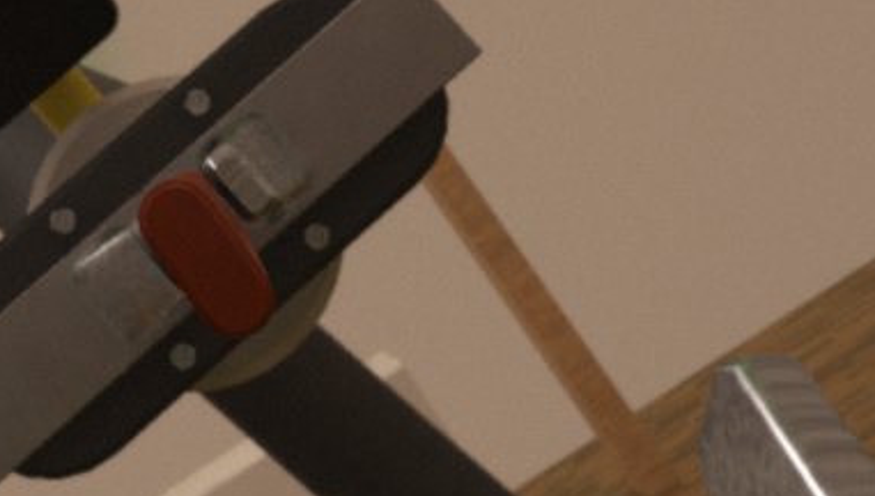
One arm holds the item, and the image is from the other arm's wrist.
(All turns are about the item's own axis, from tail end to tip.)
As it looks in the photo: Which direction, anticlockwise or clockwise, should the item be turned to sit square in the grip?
anticlockwise

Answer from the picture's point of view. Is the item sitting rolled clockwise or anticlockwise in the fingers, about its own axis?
clockwise

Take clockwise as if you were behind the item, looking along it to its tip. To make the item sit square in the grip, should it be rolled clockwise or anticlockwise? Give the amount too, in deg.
clockwise, 5°
